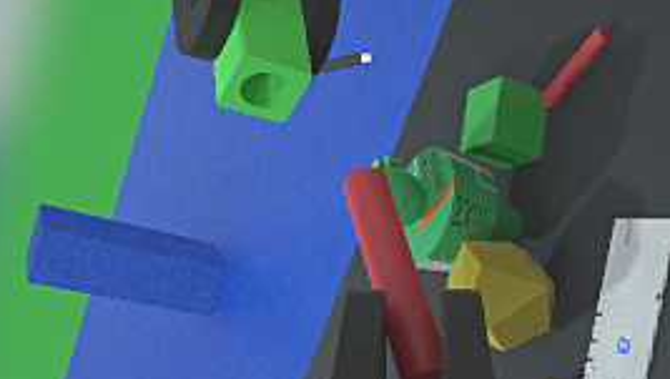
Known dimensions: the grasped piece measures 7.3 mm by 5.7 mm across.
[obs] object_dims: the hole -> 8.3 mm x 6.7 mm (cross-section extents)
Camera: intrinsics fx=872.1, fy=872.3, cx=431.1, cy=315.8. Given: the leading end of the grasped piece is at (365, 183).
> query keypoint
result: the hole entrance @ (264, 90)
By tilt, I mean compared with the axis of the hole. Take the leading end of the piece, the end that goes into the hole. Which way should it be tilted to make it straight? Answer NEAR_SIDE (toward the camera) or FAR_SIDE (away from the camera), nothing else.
NEAR_SIDE
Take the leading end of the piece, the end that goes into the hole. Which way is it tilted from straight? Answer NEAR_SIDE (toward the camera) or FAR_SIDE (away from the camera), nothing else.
FAR_SIDE
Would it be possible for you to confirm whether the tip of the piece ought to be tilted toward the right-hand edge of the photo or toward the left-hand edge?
It ought to be tilted toward the right-hand edge.
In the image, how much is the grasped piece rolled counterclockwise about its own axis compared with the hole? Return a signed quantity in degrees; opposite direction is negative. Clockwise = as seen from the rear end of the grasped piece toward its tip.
7
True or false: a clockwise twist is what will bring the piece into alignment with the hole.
True
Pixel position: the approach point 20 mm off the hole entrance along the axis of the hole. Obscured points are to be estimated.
(275, 184)
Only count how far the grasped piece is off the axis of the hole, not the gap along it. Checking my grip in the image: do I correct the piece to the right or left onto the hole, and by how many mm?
Left, 14.2 mm
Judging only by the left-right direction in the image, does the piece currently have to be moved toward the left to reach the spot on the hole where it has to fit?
Yes
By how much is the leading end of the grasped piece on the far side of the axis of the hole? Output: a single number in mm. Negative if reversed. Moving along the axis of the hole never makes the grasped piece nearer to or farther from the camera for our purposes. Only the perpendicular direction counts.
0.9
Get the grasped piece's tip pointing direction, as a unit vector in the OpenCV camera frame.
[-0.27, -0.80, 0.54]
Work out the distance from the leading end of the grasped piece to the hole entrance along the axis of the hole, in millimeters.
21.4 mm
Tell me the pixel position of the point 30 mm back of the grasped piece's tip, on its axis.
(413, 334)
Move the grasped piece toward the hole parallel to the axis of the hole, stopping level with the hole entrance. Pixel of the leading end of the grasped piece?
(348, 84)
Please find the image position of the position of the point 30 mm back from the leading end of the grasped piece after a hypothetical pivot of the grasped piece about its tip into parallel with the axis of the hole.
(395, 347)
